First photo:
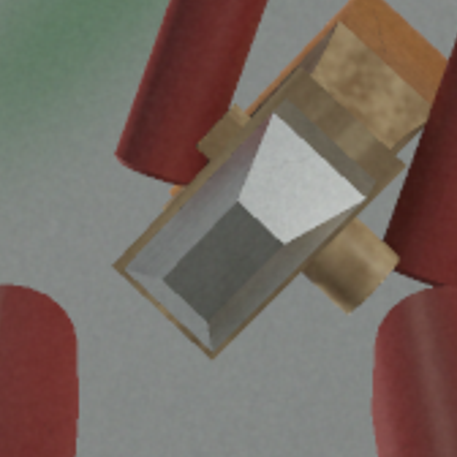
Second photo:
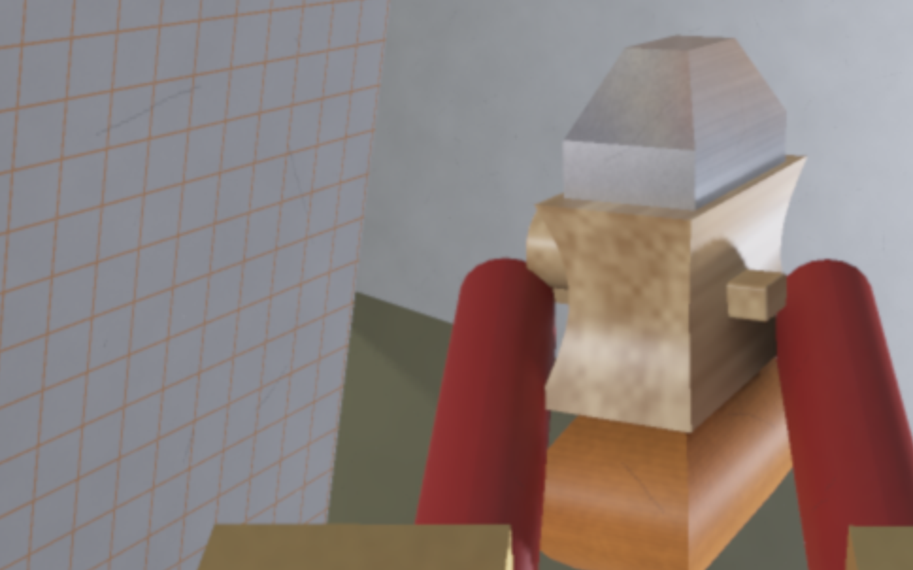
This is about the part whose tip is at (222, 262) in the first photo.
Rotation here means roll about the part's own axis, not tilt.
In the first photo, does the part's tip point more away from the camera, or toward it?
toward
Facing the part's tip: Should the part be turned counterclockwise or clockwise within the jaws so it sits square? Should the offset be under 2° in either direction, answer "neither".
counterclockwise
